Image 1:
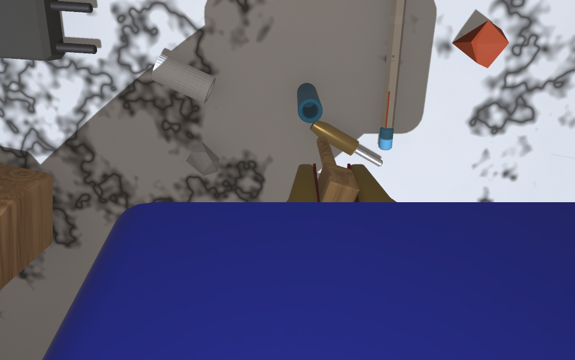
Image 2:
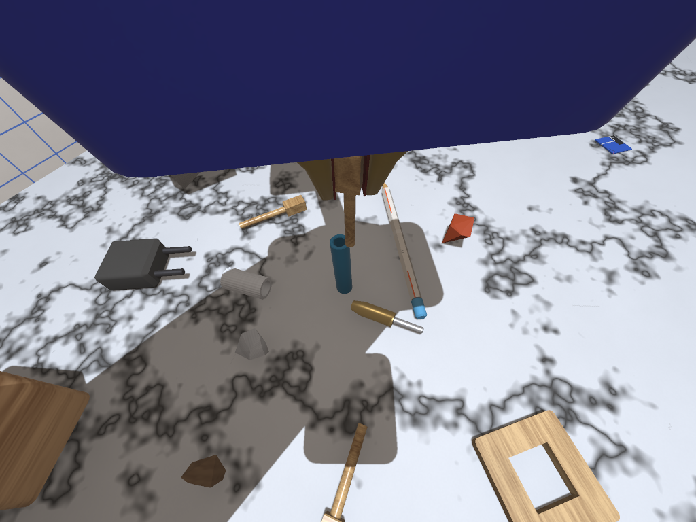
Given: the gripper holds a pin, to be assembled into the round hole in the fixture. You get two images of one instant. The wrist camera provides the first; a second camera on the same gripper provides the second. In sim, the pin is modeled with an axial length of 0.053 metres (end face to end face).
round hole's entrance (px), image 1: (310, 110)
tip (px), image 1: (322, 141)
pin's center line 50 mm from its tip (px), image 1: (338, 195)
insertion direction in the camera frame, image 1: [0.01, -0.36, 0.93]
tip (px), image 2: (350, 243)
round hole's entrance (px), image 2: (339, 241)
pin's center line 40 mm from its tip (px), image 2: (349, 179)
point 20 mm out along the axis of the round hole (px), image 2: (336, 215)
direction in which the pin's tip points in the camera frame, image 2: [0.01, 0.53, 0.85]
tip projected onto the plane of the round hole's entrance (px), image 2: (350, 256)
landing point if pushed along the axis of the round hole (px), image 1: (320, 134)

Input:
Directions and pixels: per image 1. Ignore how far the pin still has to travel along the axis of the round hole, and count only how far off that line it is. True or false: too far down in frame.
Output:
True

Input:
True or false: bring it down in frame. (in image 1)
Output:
False

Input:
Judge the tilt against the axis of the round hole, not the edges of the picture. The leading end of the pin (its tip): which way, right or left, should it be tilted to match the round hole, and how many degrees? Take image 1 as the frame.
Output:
Right, 2°

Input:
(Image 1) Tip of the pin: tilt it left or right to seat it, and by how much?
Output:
Right by 2°

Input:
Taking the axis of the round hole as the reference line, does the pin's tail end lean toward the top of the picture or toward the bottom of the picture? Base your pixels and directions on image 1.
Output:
down

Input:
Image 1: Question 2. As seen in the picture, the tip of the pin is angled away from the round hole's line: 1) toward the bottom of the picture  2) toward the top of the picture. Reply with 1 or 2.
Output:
2

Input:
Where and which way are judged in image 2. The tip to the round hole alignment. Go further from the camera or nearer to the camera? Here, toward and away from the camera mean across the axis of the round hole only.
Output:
further

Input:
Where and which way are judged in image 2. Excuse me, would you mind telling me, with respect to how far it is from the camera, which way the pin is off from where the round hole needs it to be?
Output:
Too near the camera
